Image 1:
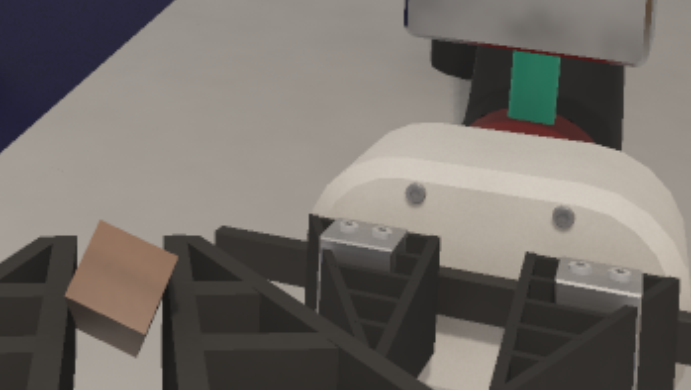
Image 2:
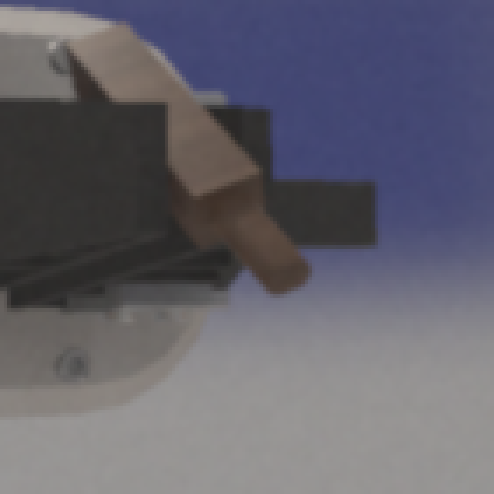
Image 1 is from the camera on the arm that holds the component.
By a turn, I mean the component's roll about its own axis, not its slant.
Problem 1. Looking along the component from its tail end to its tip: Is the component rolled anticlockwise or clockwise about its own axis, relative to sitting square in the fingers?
Clockwise

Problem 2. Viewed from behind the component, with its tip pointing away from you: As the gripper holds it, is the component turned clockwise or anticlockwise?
Clockwise

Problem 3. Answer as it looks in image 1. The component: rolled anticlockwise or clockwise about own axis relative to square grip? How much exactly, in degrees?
25 deg clockwise

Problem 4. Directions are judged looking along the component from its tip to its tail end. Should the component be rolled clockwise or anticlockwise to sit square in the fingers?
Clockwise
